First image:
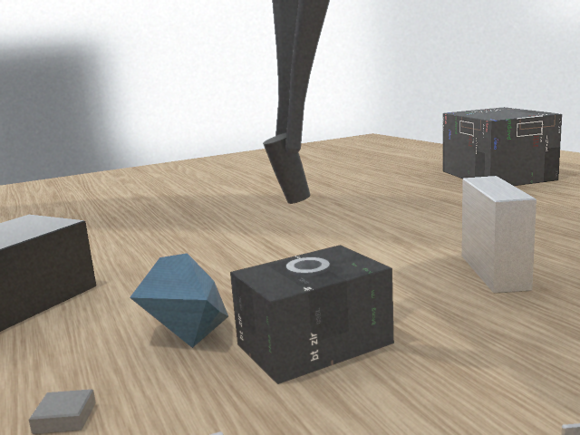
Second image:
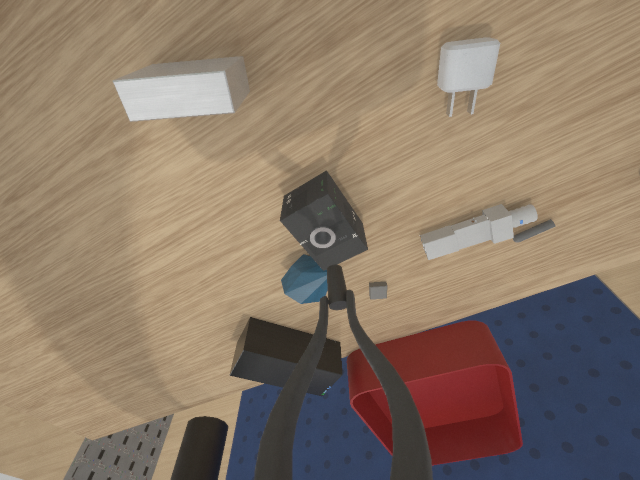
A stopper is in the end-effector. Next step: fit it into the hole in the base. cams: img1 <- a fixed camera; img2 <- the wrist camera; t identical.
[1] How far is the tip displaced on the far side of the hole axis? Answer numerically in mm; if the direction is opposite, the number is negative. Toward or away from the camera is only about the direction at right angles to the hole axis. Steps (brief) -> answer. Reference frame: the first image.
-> The first image: tip at (299, 198), hole at (307, 264)
The second image: tip at (334, 268), hole at (322, 238)
Let g be the gap along the axis, d the offset away from the first image's camera, and s the offset to the right in the first image
s ≈ -1.8 mm
In the first image it looks 25.7 mm out along the axis: 0.94 g + 0.35 d = 25.7
In the second image it looks 6.8 mm across the axis (right is positive): -1.0 d - 0.05 s = 6.8
Solving: g = 29.8 mm, d = -6.7 mm
Final answer: -6.7
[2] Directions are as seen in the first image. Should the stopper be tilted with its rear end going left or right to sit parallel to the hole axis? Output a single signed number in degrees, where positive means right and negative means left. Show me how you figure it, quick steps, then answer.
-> Tip at (299, 198)
20 mm back along its center line: (281, 150)
If it were straight, that would be at (295, 147)
The difference has a component of 13.8 px left
At about 2.65 px/mm, that's 13.8 / 2.65 = 5.2 mm
Its rear end leans asin(5.2 / 20) = 15° that way, so its tip points right
Final answer: 15
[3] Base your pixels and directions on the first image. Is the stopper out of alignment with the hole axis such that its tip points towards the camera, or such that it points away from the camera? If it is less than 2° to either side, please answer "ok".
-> Away
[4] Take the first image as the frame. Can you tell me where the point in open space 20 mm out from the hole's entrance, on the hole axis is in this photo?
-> (304, 218)
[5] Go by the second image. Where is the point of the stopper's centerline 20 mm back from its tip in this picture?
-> (338, 297)
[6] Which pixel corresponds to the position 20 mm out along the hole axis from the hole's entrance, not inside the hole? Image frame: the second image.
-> (323, 256)
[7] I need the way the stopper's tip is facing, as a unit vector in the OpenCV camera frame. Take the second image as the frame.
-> [-0.08, -0.79, 0.61]
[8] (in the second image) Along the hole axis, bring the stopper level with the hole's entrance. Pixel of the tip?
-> (332, 239)
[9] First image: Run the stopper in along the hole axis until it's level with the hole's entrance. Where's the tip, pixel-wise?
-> (303, 270)
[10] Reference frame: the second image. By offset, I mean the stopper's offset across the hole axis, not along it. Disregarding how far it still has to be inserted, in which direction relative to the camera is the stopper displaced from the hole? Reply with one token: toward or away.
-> away
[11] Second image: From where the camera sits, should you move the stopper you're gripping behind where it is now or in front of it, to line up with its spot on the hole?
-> In front
